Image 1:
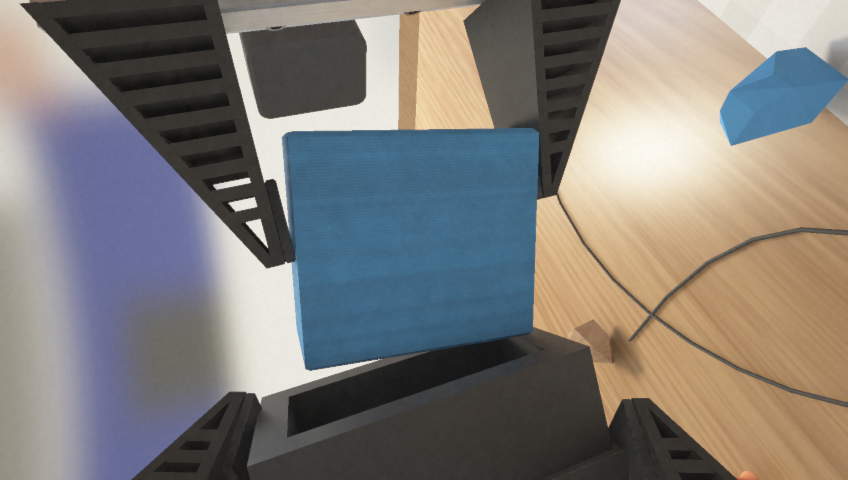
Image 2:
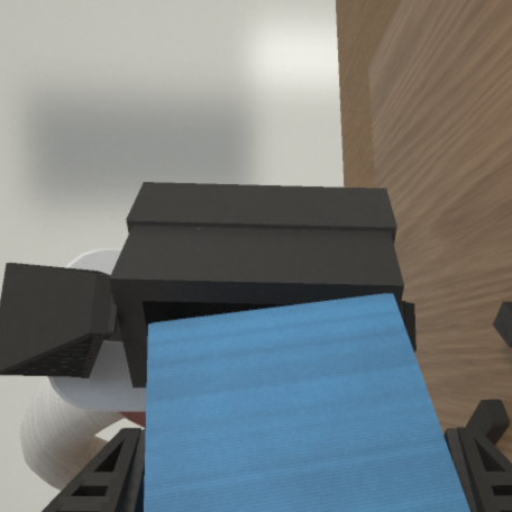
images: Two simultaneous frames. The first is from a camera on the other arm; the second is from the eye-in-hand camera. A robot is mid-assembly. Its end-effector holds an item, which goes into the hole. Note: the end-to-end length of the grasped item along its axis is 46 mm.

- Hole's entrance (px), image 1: (410, 374)
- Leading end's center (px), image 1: (412, 334)
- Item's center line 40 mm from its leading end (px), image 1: (408, 157)
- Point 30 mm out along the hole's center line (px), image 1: (376, 236)
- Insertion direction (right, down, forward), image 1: [0.24, 0.97, 0.06]
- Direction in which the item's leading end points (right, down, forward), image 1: [0.02, 0.98, 0.21]
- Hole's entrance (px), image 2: (257, 340)
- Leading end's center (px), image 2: (274, 334)
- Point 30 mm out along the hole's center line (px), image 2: (249, 455)
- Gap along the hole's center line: 6.0 mm
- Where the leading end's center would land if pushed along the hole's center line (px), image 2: (274, 315)
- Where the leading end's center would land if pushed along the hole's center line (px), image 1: (418, 359)
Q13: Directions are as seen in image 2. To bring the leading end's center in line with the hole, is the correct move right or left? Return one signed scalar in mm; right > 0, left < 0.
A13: -3.6
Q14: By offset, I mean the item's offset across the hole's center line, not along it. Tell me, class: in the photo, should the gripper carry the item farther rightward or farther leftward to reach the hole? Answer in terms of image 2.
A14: It should carry it farther leftward.
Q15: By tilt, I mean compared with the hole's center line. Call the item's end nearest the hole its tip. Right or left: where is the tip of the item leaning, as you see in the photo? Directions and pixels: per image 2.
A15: left
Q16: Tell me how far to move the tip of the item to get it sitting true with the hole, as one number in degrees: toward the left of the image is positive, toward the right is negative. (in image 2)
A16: -10°
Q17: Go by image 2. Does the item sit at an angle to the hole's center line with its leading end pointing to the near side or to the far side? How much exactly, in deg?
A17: Near side, 12°
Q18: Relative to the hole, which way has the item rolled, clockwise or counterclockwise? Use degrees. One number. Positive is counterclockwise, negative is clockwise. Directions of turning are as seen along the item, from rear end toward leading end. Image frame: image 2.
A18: 2
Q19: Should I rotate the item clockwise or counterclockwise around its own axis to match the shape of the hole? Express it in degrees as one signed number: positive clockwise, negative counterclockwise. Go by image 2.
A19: 2
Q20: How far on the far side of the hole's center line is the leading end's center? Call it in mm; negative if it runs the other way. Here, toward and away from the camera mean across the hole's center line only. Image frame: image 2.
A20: -8.5
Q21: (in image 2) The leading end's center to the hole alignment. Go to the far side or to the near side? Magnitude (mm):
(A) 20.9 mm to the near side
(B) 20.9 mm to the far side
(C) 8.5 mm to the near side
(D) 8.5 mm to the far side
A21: D
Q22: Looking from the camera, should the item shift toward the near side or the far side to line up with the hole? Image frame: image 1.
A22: Near side
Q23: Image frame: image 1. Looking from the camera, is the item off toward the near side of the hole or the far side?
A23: Far side
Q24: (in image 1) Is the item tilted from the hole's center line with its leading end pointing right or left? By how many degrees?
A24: Left, 12°
